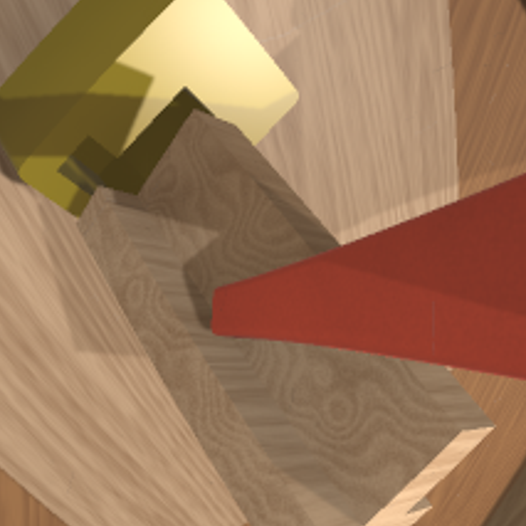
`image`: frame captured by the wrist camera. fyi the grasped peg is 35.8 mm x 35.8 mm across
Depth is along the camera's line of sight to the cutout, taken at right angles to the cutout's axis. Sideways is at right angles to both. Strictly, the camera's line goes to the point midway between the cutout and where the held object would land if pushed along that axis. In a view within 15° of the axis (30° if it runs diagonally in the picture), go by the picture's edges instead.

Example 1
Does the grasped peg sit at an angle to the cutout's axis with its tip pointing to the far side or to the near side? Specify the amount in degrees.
5.7 deg to the near side
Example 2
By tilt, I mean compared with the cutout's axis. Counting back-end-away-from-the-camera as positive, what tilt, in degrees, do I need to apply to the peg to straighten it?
-5.7 degrees
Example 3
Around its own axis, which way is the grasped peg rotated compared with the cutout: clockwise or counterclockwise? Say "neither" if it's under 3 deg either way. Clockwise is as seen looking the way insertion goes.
counterclockwise
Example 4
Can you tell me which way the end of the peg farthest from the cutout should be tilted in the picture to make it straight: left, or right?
Right
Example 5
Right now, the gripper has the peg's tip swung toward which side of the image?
Right
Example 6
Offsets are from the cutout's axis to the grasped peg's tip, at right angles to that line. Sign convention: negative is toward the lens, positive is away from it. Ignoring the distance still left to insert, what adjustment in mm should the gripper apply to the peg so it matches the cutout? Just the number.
3.2
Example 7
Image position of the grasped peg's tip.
[173, 178]
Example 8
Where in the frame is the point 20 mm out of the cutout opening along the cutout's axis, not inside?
[187, 190]
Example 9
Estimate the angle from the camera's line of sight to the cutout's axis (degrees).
37.4
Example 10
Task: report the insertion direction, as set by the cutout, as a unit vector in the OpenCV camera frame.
[-0.58, -0.56, 0.59]
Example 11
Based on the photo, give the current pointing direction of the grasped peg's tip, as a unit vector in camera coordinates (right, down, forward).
[-0.54, -0.67, 0.51]
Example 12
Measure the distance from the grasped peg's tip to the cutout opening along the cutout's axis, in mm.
17.1
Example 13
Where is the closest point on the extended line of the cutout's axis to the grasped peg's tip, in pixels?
[181, 184]
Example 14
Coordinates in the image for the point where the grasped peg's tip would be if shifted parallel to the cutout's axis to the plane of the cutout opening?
[144, 147]
